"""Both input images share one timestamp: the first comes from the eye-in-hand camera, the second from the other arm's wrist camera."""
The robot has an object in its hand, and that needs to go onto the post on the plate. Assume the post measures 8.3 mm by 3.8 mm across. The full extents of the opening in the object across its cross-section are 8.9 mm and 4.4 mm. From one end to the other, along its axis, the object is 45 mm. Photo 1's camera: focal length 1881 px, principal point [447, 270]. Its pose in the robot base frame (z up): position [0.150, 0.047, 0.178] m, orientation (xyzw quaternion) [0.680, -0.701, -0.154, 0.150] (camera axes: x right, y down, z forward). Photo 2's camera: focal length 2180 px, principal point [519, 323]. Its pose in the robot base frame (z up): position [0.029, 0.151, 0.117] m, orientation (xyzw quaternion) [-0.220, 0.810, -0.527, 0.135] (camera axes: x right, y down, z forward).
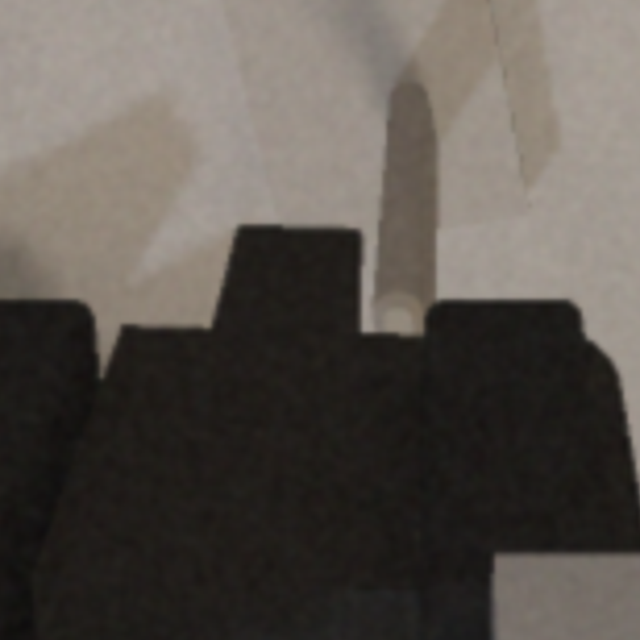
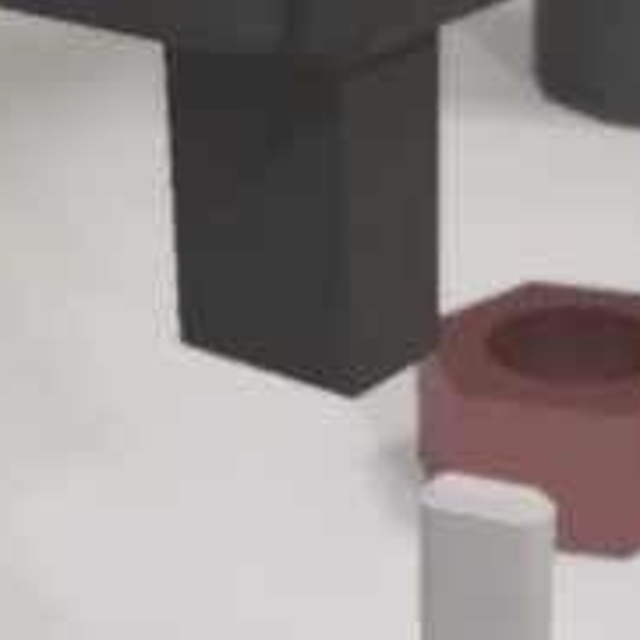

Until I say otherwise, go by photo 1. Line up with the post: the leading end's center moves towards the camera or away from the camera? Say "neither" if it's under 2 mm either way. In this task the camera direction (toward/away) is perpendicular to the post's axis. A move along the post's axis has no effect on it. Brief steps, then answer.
Photo 1: leading end at [299, 312], post at [403, 347]
Photo 2: leading end at [309, 348], post at [486, 488]
Let g be the gap along the axis, d the offset away from photo 1's camera, and s the offset to the right in photo 1
s ≈ -7.6 mm
In photo 1 it looks -2.1 mm out along the axis: 0.46 g + 0.89 d + 0.05 s = -2.1
In photo 2 it looks 7.9 mm out along the axis: 0.88 g - 0.3 d + 0.37 s = 7.9
Solving: g = 9.8 mm, d = -7.0 mm
So: away
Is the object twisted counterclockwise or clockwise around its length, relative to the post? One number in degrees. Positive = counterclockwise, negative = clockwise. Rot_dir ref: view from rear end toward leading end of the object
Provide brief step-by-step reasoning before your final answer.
Across its leading end, its midline runs from [236, 310] to [361, 314]
Matched to the post, that would run from [238, 323] to [360, 301]
So it's rolled about 13° clockwise
So: -13
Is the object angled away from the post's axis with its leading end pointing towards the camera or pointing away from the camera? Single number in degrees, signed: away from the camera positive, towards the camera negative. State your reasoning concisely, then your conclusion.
If it were straight, the object would be seen about 26° from end-on
It's seen about 26° from end-on
Its rear end leans 26 - 26 = 0°
So: 0
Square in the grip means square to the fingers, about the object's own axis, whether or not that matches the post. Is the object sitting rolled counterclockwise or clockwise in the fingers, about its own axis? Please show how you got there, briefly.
Across its leading end, its midline runs from [236, 310] to [361, 314]
Square in the fingers, that would run from [236, 312] to [361, 312]
So it's rolled about 2° clockwise
So: clockwise
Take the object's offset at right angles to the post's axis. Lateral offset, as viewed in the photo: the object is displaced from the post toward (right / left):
Left
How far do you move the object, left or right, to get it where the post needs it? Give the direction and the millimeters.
7.6 mm right
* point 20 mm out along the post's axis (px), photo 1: [397, 490]
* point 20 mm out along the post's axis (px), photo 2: [489, 171]
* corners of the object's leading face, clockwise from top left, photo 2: [174, 345], [269, 297], [445, 350], [355, 404]
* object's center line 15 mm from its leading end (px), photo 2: [302, 95]
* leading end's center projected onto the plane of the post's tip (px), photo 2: [314, 500]
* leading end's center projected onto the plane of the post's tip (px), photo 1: [308, 252]
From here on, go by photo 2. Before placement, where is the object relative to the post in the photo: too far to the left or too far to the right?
It's too far to the left.
